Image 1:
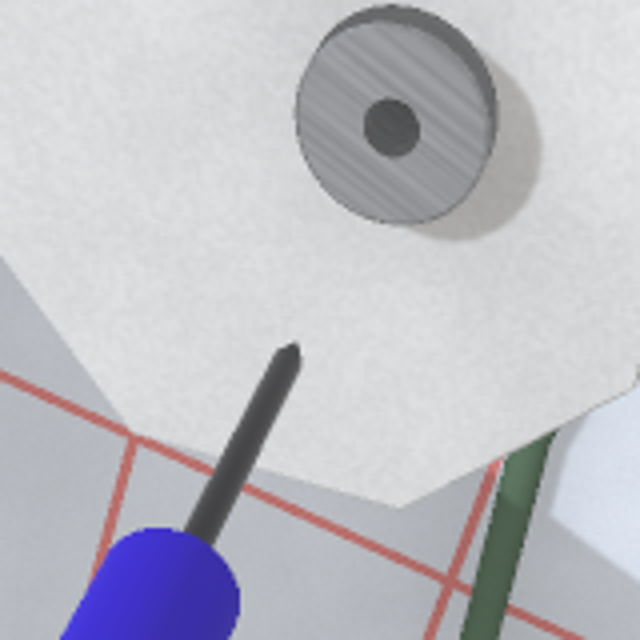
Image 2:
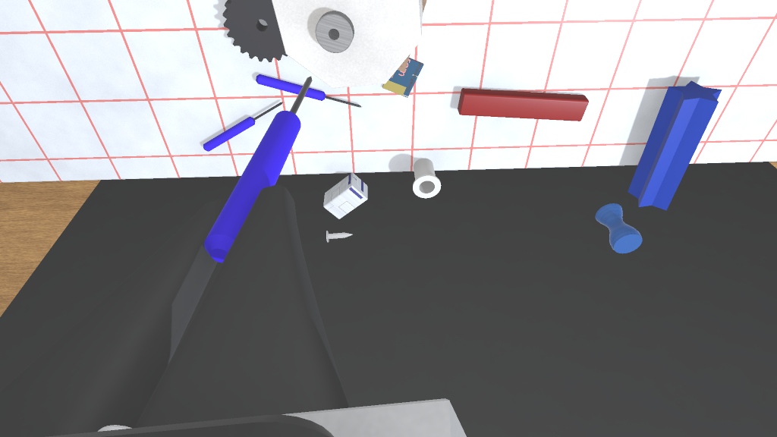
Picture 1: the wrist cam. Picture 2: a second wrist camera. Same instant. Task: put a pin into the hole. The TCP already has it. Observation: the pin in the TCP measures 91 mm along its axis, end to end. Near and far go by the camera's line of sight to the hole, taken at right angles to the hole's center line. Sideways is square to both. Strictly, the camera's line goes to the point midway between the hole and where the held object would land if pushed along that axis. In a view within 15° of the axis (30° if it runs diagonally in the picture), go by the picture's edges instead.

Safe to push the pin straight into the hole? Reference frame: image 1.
Yes. It's lined up and straight, so slide it straight in.
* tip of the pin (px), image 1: (296, 343)
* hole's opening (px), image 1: (391, 128)
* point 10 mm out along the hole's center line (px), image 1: (370, 170)
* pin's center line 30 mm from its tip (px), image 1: (191, 550)
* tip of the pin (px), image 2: (311, 76)
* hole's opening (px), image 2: (333, 34)
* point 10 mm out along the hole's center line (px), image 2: (329, 42)
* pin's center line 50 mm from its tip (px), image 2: (274, 149)
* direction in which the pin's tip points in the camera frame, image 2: [0.07, -0.65, 0.76]
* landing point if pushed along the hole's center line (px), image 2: (332, 35)
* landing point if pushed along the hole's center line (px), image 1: (403, 125)
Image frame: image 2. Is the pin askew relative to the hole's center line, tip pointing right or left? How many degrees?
0°
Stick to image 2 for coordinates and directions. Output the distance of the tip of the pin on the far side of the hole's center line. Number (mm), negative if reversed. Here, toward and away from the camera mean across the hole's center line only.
1.0
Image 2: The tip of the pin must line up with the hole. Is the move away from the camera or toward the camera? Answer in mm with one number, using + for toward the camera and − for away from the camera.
1.0
